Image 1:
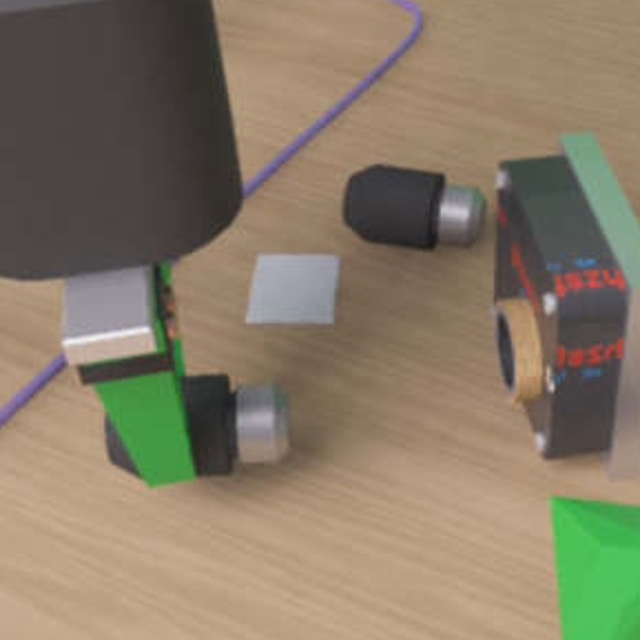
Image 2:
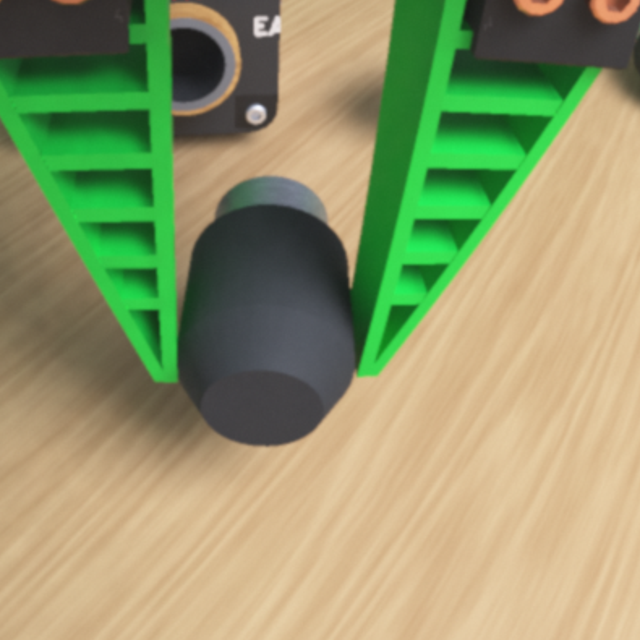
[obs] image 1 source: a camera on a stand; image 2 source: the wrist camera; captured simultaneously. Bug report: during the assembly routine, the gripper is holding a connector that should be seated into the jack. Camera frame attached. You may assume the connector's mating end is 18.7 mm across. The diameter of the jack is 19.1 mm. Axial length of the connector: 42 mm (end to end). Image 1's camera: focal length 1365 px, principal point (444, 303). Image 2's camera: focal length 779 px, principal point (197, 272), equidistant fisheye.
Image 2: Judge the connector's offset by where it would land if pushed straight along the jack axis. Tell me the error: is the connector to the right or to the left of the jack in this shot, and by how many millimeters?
To the right, 14.3 millimeters

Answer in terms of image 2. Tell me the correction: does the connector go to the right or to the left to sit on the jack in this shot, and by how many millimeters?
To the left, 14.3 millimeters

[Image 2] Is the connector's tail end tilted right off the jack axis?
No

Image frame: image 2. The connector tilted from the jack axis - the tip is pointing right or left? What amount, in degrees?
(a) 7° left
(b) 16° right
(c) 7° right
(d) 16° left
c
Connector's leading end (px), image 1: (288, 421)
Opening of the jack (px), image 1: (505, 351)
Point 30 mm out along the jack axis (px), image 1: (387, 366)
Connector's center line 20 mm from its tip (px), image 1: (203, 425)
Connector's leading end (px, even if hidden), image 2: (271, 212)
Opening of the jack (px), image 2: (183, 65)
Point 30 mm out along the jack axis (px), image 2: (184, 133)
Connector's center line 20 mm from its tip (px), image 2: (268, 294)
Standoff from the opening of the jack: 56.3 mm
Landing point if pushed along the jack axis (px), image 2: (246, 64)
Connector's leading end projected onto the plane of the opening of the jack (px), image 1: (518, 390)

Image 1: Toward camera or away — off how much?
10.2 mm toward the camera.

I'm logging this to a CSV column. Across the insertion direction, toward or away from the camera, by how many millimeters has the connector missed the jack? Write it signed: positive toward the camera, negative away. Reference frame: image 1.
10.2
